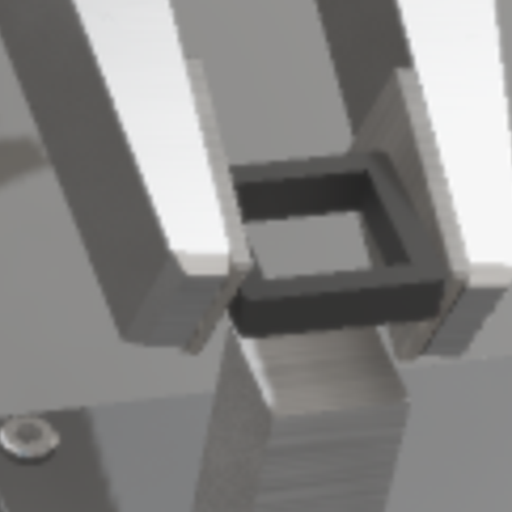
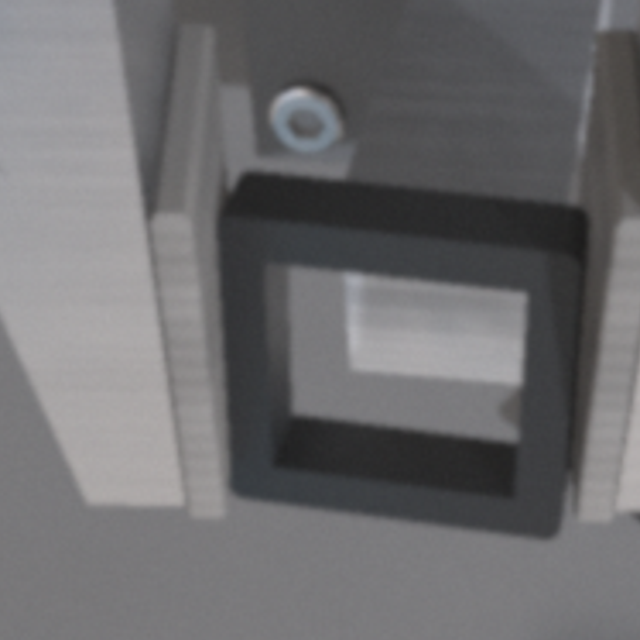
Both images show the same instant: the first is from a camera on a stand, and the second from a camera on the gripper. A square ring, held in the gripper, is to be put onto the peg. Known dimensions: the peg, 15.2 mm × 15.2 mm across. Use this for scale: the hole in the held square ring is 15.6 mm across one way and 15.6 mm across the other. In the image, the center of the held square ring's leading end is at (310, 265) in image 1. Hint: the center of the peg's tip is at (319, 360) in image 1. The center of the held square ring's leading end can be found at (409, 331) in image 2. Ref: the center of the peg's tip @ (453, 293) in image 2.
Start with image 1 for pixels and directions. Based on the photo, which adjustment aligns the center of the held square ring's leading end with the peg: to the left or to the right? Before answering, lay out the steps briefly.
Leading end at (310, 265), peg at (319, 360)
Gap along the axis ≈ 9.9 mm
Pushed straight on, it lands at (295, 334)
Its miss has a component of 28.9 px to the left
Scale that way ≈ 9.55 px/mm
Offset = 28.9 / 9.55 = 3.0 mm
Answer: Right
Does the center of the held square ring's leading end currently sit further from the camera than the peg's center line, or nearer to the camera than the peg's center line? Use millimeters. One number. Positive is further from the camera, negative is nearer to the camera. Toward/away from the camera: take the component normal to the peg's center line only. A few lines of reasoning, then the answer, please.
Image 1: leading end at (310, 265), peg at (319, 360)
Image 2: leading end at (409, 331), peg at (453, 293)
Let g be the gap along the axis, d the offset away from image 1's camera, and s the offset to the right in image 1
s ≈ -3.0 mm
In image 1 it looks 9.5 mm out along the axis: 0.74 g + 0.67 d = 9.5
In image 2 it looks 3.0 mm out along the axis: 0.62 g - 0.76 d + 0.2 s = 3.0
Solving: g = 9.9 mm, d = 3.3 mm
Answer: 3.3
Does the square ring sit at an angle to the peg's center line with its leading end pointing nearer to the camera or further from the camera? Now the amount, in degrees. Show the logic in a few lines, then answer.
Leading end at (310, 265)
10 mm back along its center line: (322, 190)
If it were straight, that would be at (325, 193)
The difference has a component of 2.2 px further from the camera
At about 6.27 px/mm, that's 2.2 / 6.27 = 0.4 mm
Its tail end leans asin(0.4 / 10) = 2° that way, so its leading end points nearer to the camera
Answer: 2 degrees nearer
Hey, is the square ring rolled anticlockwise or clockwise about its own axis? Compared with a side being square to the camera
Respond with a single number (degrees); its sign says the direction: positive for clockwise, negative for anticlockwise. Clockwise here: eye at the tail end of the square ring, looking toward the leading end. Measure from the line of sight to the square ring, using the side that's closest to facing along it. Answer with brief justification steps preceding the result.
Across its leading end, its midline runs from (210, 275) to (410, 254)
Square to the camera, that would run from (207, 250) to (414, 280)
So it's rolled about 22° anticlockwise
Answer: -22
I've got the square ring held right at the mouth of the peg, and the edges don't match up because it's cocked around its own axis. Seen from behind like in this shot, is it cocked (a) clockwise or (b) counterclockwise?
a
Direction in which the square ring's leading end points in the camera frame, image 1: [0.00, 0.72, 0.69]
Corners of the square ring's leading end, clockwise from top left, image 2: (237, 165), (592, 204), (569, 485), (250, 443)
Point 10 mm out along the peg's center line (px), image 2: (430, 386)
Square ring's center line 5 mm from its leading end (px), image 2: (395, 378)
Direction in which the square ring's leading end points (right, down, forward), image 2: [0.19, -0.56, 0.80]
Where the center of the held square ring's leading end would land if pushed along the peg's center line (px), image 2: (434, 241)
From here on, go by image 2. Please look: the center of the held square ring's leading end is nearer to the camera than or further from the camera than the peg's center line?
Nearer
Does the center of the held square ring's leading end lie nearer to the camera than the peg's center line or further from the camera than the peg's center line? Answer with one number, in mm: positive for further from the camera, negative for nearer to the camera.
-3.9
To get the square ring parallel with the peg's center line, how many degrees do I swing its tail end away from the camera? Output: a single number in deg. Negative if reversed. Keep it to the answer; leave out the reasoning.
2
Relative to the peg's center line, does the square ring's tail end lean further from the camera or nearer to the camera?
Nearer
